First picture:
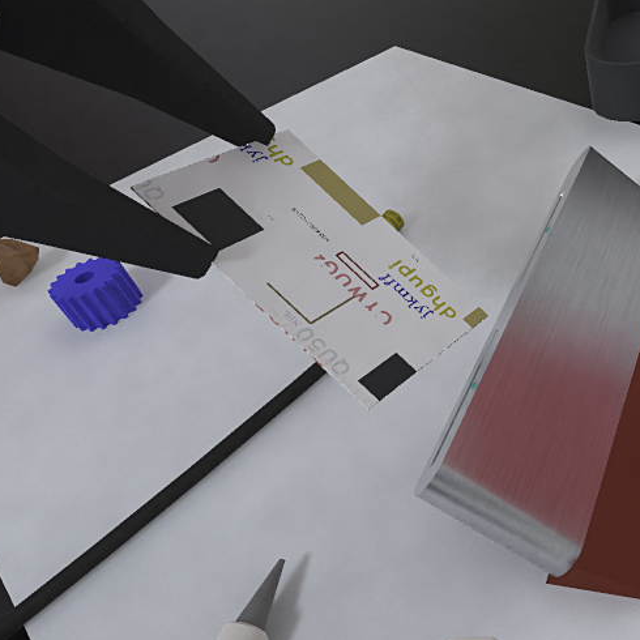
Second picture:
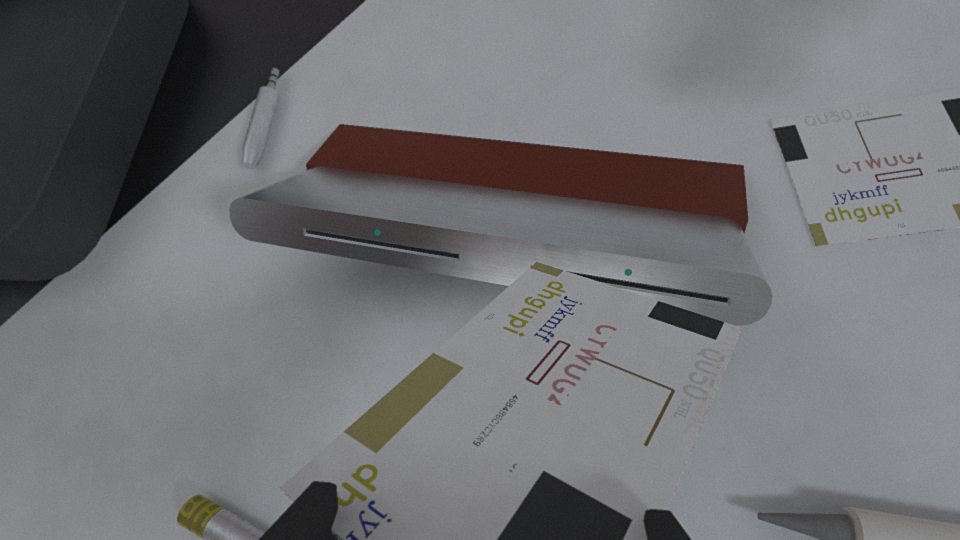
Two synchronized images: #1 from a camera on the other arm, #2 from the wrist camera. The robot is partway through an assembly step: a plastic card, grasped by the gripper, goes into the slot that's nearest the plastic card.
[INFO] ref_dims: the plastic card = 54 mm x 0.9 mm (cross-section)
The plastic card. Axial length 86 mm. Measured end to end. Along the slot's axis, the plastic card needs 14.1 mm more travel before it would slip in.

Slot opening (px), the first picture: (467, 391)
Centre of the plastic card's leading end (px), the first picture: (433, 358)
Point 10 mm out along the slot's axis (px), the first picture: (439, 373)
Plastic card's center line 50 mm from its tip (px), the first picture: (306, 240)
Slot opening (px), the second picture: (625, 284)
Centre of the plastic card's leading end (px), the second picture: (628, 292)
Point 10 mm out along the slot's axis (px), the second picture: (624, 301)
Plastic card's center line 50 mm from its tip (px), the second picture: (529, 419)
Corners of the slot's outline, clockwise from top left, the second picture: (535, 268), (725, 298), (723, 303), (535, 272)
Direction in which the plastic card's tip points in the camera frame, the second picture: [0.58, -0.45, 0.68]
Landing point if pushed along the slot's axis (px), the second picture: (630, 269)
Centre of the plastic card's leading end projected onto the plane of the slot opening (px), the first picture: (474, 385)

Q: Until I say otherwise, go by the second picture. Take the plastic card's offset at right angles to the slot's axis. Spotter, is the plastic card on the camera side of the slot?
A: Yes

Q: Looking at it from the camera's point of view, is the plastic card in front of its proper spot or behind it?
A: front

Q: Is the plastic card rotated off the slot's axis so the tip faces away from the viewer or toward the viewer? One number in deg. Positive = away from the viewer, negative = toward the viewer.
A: -5.8

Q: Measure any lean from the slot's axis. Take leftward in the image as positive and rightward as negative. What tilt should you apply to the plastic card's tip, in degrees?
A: 19.0°

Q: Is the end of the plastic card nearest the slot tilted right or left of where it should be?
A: right

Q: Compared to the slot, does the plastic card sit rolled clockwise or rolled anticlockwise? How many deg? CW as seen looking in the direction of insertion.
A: Anticlockwise, 0.9°

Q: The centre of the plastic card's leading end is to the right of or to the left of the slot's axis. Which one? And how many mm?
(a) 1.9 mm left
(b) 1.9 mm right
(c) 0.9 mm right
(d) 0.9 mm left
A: c

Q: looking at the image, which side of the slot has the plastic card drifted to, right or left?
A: right
